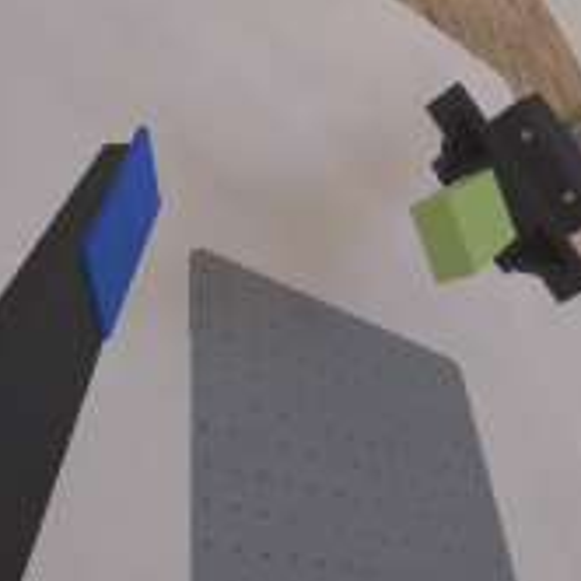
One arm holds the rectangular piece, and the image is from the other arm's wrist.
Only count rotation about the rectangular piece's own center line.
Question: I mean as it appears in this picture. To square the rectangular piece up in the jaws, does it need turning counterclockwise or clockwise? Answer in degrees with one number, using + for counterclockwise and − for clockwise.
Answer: 15.4
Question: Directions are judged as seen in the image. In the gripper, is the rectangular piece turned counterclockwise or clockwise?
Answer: clockwise
